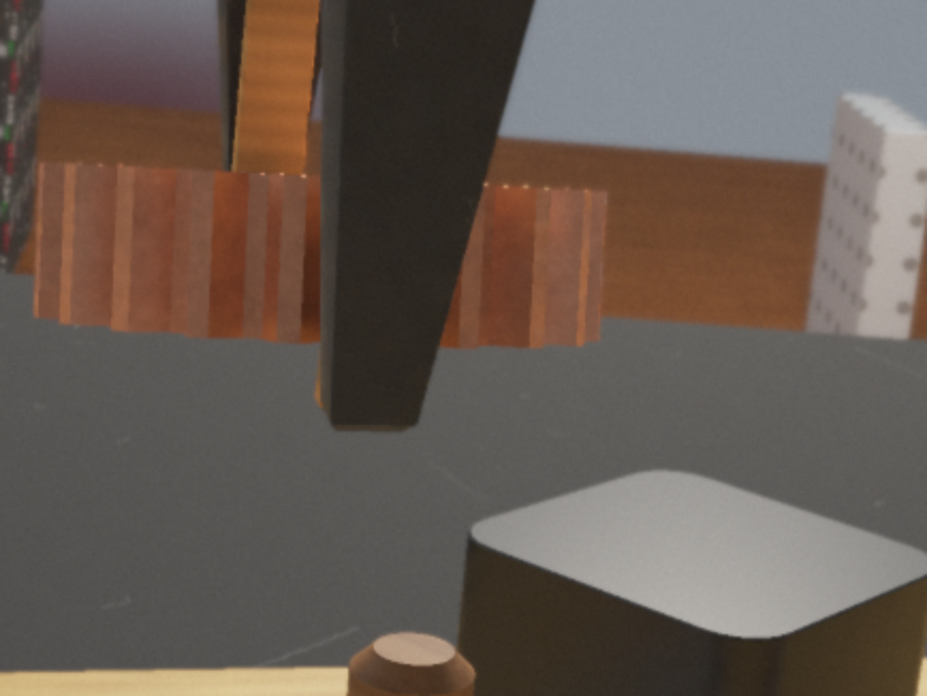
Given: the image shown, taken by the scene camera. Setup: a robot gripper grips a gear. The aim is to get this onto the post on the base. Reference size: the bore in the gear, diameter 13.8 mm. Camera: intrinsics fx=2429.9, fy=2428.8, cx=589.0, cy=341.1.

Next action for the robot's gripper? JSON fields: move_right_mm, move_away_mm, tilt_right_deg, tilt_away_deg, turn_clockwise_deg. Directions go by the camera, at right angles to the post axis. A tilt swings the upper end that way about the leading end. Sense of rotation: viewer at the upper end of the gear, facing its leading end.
{"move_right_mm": 10.7, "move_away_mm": 2.1, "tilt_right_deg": 2, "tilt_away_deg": -11, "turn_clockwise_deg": 0}
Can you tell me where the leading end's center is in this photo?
[319, 325]
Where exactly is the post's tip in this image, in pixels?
[414, 648]
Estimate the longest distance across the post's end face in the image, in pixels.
81 px
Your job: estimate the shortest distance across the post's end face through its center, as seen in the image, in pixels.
31 px
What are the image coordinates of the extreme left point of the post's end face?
[373, 645]
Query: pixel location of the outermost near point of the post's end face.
[413, 664]
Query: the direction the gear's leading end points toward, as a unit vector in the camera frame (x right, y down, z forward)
[-0.05, 1.00, 0.06]
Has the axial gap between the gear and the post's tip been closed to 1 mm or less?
no
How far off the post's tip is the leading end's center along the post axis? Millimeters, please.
29.4 mm
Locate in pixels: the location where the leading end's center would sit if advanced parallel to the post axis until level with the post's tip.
[292, 648]
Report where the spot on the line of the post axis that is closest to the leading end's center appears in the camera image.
[444, 330]
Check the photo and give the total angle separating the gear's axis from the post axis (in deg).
12°
